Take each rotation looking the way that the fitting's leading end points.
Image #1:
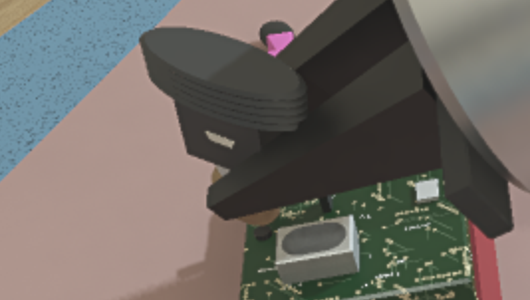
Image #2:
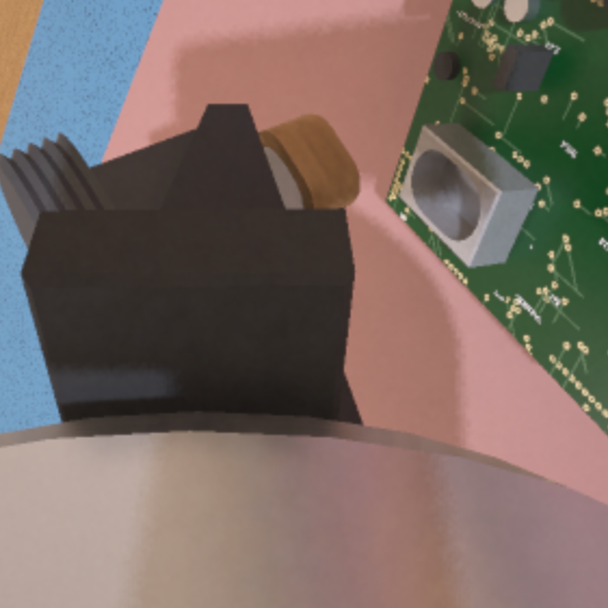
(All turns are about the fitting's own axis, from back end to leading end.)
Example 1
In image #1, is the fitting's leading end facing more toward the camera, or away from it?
Away
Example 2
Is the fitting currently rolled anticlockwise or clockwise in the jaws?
Clockwise
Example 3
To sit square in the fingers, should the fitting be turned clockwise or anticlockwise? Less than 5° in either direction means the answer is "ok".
Anticlockwise
